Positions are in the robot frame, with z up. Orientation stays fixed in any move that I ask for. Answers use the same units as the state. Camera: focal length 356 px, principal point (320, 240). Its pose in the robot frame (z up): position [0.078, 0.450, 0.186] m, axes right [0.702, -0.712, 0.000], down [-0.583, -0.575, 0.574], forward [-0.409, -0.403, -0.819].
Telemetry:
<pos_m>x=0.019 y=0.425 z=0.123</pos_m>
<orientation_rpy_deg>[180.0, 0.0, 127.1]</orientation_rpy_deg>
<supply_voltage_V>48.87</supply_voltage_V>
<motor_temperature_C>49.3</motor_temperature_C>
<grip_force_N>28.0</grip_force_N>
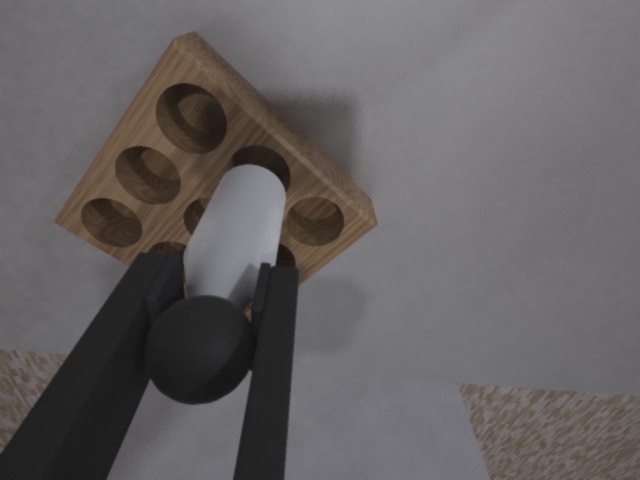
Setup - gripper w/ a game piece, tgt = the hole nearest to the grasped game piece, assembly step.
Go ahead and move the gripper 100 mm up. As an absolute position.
x=0.019 y=0.425 z=0.223
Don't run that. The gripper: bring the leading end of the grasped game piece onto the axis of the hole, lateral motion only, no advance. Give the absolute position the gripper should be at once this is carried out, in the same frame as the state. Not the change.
x=0.019 y=0.425 z=0.123
